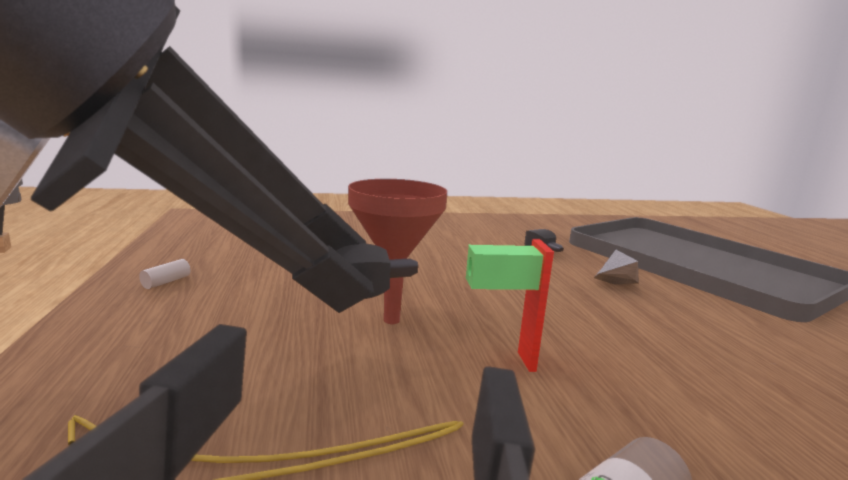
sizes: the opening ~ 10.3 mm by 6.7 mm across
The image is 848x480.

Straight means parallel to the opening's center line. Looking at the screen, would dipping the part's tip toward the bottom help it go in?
Yes

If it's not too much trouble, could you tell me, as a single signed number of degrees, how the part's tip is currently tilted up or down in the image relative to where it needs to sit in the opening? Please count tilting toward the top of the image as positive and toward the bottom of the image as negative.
+4.7°

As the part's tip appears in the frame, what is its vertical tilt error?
Tip tilted up
